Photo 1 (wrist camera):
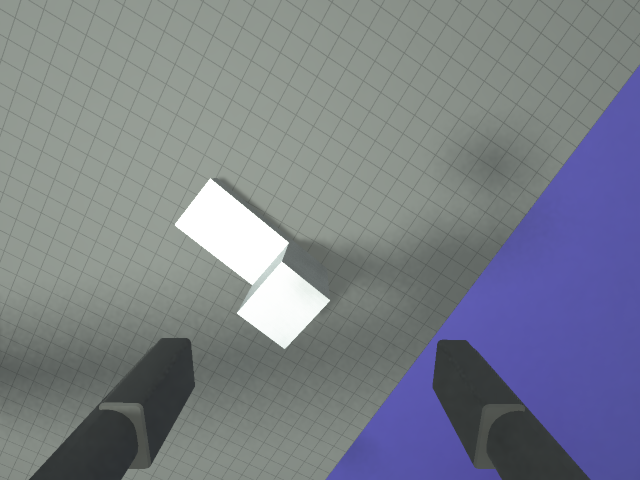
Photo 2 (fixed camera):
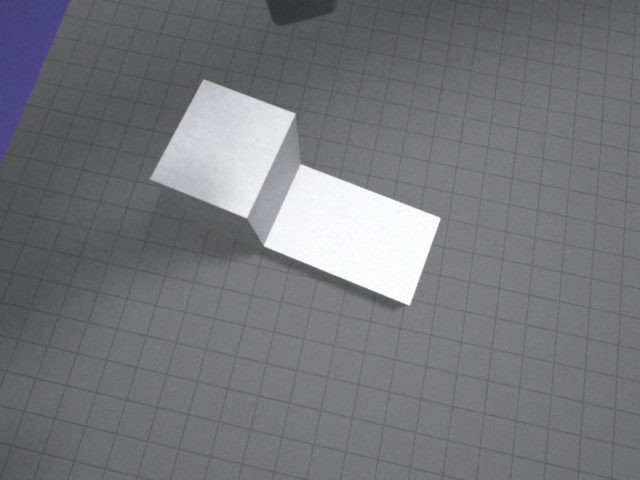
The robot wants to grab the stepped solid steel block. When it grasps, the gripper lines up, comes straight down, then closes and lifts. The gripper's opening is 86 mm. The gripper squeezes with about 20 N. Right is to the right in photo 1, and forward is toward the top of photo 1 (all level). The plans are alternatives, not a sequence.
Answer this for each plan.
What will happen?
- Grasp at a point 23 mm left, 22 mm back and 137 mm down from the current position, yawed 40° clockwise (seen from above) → It's held firmly, and lifts cleanly.
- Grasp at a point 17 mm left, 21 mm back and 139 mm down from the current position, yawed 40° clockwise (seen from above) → It's held firmly, and lifts cleanly.
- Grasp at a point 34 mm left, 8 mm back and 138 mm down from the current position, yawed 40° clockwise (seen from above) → It's held firmly, and lifts cleanly.
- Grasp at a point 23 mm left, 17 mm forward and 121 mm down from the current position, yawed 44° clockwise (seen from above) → A finger hits the stepped solid steel block on the way in.
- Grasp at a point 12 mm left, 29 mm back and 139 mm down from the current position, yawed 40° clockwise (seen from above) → It's held firmly, and lifts cleanly.
